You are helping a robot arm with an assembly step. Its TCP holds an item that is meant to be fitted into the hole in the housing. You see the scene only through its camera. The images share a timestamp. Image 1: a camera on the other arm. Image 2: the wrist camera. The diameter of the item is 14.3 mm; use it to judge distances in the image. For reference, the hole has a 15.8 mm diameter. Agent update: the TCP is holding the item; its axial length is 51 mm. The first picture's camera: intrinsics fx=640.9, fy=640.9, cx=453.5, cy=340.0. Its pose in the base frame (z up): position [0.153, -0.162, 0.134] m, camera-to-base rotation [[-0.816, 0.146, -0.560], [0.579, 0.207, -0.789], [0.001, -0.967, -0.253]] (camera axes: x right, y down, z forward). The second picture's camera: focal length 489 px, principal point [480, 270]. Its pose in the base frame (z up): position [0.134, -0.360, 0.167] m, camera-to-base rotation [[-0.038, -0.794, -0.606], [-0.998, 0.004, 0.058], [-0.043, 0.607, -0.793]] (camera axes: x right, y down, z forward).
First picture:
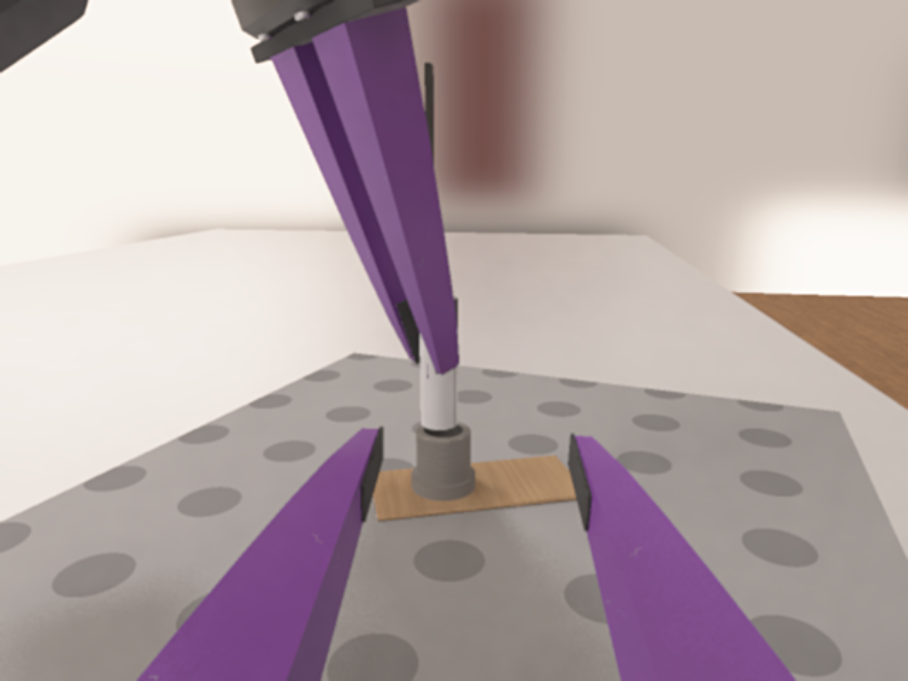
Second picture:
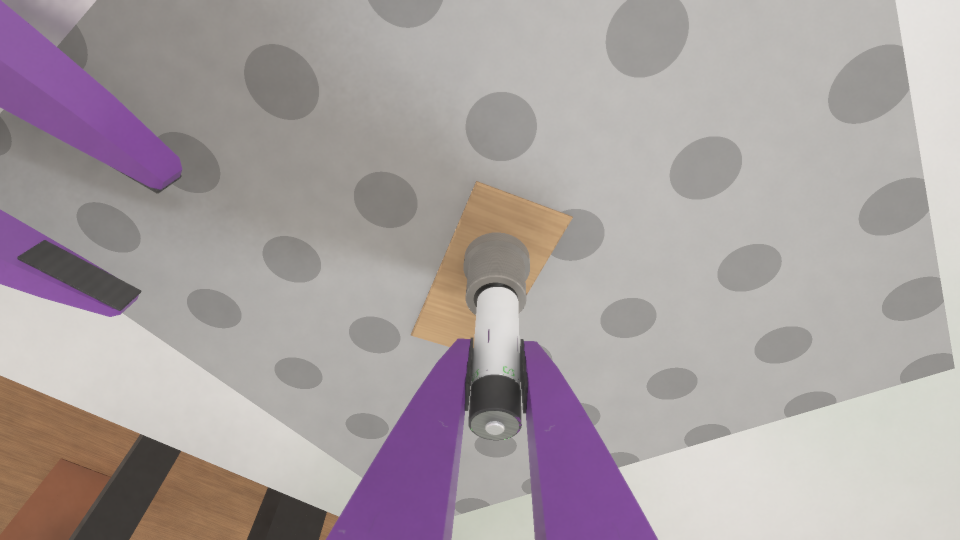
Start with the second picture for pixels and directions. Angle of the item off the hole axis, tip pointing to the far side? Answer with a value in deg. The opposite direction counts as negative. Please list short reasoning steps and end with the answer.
Tip at [497, 302]
50 mm back along its center line: [494, 425]
If it were straight, that would be at [494, 425]
The difference has a component of 0.0 px to the far side
At about 2.26 px/mm, that's 0.0 / 2.26 = 0.0 mm
Its back end leans asin(0.0 / 50) = 0° that way
So: 0

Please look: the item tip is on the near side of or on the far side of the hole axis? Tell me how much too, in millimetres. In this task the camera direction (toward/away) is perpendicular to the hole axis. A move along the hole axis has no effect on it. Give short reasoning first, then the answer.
The second picture: tip at [497, 302], hole at [495, 299]
The first picture: tip at [439, 423], hole at [443, 429]
Let g be the gap along the axis, d the offset away from the second picture's camera, and s the offset to the right in the second picture
s ≈ 0.7 mm
In the second picture it looks 0.7 mm out along the axis: 0.66 g + 0.76 d = 0.7
In the first picture it looks 2.4 mm out along the axis: 0.92 g + 0.21 d + 0.32 s = 2.4
Solving: g = 2.7 mm, d = -1.4 mm
So: near side, 1.4 mm
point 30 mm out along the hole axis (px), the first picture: [443, 356]
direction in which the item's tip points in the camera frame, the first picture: [0.00, 0.97, 0.25]
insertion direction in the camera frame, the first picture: [0.00, 0.97, 0.25]
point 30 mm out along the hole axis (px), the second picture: [494, 364]
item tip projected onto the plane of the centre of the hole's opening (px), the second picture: [497, 297]
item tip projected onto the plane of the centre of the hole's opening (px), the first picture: [439, 429]
